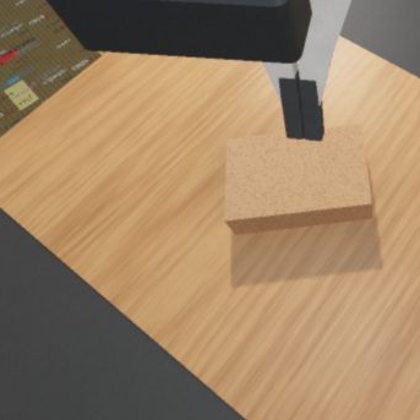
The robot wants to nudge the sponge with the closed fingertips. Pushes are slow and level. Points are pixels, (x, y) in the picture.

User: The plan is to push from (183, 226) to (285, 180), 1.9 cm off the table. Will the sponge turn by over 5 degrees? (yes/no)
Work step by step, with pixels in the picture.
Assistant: In the picture, it goes mostly right.
The center of mass is at (299, 178).
The push's line passes through the center of mass.
Pushing right, through the center of mass, slides it with almost no turn.
Answer: no
